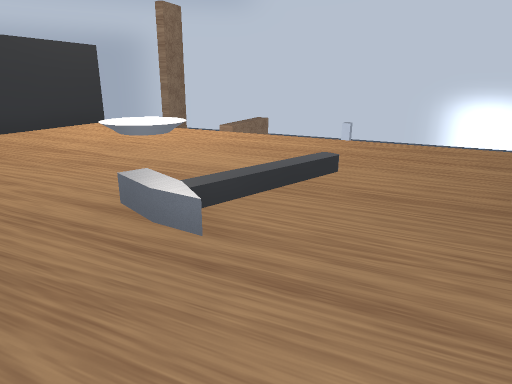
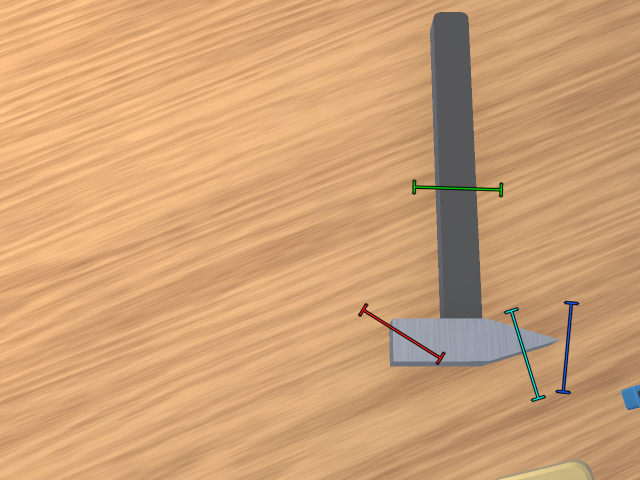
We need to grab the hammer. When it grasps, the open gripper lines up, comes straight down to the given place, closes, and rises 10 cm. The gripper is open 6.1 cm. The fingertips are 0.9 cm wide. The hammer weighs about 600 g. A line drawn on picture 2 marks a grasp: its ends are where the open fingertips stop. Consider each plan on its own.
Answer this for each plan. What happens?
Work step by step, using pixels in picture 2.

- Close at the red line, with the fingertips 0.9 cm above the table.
Open fingertips: (363, 309) and (440, 358)
Way in: a finger hits the hammer at (460, 355).
Answer: A finger hits the hammer on the way in.

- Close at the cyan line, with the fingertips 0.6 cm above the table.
Open fingertips: (511, 310) and (538, 398)
Way in: clear.
The fingers overlap it by 2.2 cm from their tips.
Width at the pads: 1.4 cm
Once gripped, the pads press on it about 15° from head-on.
Weight: about 600 g
Center of mass: (456, 320), 4.6 cm horizontally from the middle of where it's gripped
That's more twist than the pads can resist.
Answer: It swings in the fingers, since they grip too far from its center of mass.
